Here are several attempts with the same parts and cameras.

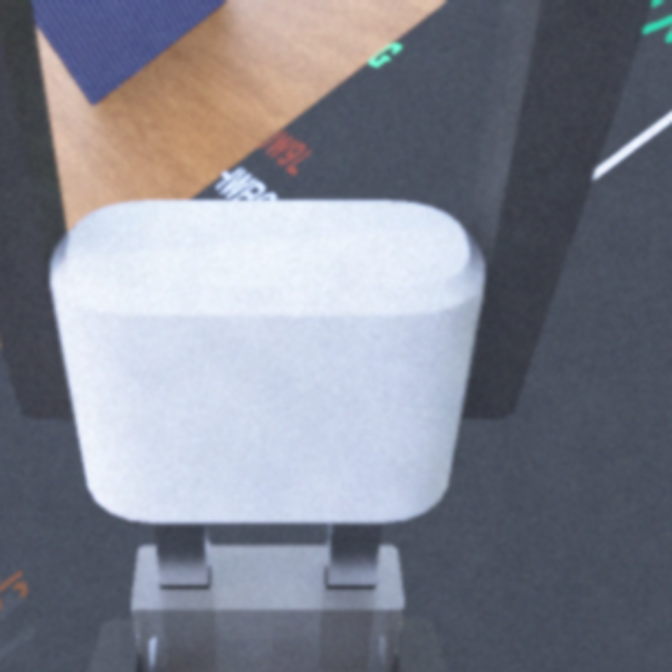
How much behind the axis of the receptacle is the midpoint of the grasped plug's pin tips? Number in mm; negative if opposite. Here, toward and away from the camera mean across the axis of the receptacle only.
0.0

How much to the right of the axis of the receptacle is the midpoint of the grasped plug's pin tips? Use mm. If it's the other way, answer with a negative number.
0.0

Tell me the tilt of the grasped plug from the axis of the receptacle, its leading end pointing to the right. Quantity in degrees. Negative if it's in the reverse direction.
0

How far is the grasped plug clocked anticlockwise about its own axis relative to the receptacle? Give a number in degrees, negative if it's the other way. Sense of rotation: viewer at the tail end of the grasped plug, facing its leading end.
0

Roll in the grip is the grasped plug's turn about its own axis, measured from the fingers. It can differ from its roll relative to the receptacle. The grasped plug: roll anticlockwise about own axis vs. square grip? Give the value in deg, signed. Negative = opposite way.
0

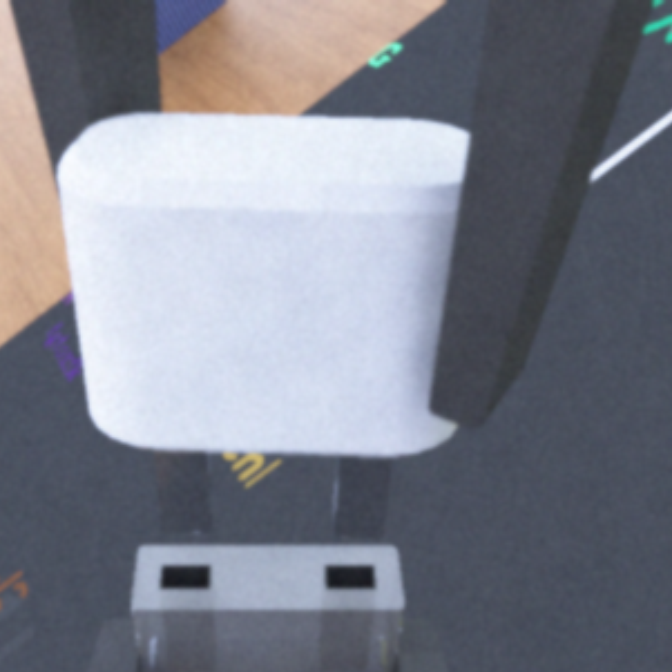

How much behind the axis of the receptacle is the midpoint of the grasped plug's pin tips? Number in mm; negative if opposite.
2.1

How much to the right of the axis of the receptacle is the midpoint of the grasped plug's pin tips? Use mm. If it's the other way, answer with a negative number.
0.5

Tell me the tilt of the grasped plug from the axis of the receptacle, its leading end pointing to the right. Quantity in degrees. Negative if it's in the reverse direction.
-1

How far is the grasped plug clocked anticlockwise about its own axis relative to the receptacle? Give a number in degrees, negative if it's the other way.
-2

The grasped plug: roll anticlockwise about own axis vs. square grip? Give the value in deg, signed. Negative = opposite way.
31
